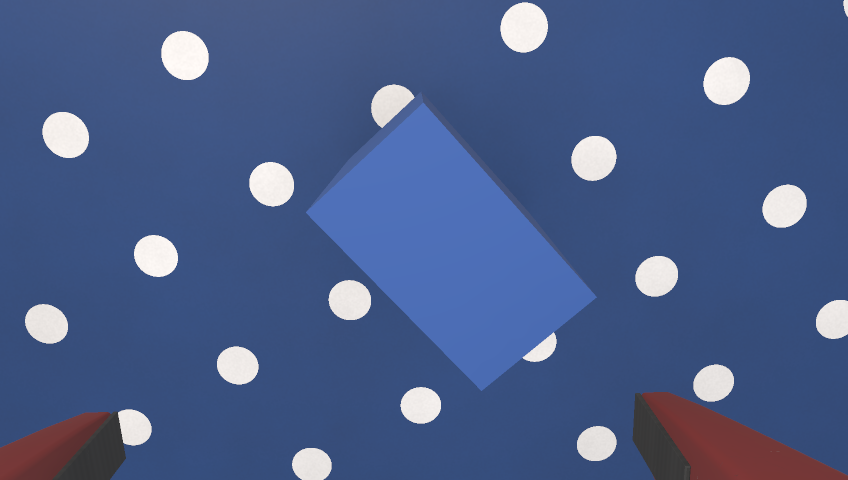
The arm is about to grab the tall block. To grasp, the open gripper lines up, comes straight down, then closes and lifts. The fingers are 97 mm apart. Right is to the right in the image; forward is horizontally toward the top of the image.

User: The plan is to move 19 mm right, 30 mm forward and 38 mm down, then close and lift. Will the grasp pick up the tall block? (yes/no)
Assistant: yes

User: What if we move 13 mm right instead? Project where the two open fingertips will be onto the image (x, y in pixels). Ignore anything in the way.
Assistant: [190, 434] and [701, 416]
